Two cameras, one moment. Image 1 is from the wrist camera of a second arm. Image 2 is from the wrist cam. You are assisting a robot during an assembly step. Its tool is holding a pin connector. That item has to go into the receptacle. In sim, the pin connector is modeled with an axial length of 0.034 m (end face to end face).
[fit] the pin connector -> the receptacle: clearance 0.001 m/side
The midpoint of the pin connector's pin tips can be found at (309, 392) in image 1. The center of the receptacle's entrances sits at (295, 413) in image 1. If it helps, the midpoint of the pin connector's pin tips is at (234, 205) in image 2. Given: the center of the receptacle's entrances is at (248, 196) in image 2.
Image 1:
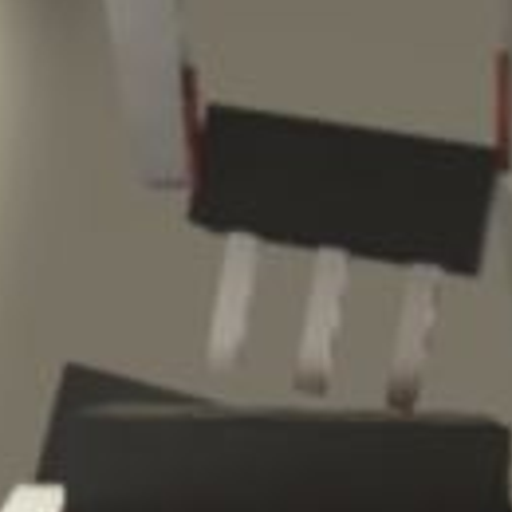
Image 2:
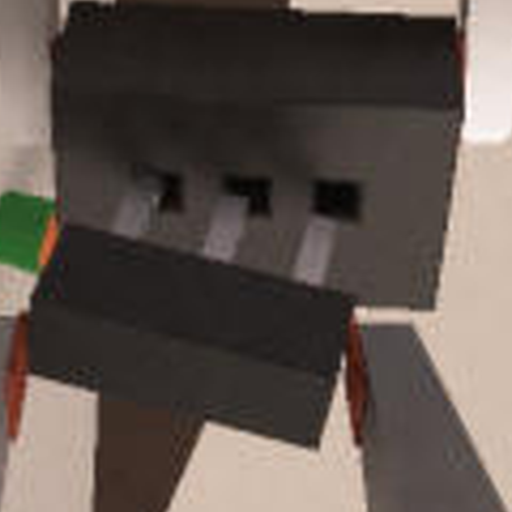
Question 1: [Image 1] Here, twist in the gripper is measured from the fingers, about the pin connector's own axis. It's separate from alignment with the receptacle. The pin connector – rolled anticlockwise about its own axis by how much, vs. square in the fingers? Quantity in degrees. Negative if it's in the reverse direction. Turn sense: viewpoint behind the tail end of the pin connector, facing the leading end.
-7

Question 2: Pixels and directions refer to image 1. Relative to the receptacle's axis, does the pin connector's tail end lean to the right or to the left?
right

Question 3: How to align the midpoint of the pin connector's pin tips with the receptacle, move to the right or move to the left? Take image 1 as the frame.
left

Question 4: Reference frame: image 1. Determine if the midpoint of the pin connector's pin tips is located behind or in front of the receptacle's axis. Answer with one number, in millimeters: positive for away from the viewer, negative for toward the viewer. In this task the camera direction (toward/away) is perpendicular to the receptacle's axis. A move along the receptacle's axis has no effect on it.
-0.5

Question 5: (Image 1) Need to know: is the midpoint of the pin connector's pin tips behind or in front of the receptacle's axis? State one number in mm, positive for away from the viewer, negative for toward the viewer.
-0.5

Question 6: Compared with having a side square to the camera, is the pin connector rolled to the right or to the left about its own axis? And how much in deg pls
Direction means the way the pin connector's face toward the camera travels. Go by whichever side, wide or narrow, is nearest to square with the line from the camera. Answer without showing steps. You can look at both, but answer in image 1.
9° left

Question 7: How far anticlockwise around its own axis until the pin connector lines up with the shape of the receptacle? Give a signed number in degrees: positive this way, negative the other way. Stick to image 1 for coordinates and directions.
7

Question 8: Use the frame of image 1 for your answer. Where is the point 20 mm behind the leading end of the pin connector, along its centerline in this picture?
(337, 239)

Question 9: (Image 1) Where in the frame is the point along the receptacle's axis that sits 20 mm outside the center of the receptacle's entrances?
(299, 258)

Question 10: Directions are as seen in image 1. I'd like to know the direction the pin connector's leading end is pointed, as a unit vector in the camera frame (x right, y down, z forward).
[-0.18, 0.98, 0.08]

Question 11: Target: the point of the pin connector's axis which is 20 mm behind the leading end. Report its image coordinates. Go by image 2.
(201, 302)

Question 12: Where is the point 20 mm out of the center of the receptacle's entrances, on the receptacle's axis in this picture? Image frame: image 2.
(241, 292)

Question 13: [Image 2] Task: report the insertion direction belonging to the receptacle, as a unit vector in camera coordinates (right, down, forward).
[0.08, -0.65, 0.76]

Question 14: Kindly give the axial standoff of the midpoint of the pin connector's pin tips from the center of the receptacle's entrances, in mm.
2.8

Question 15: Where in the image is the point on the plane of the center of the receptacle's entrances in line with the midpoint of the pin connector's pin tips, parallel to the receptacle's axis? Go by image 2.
(235, 193)

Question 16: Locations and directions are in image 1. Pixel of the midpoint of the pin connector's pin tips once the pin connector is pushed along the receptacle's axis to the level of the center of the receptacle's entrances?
(308, 414)
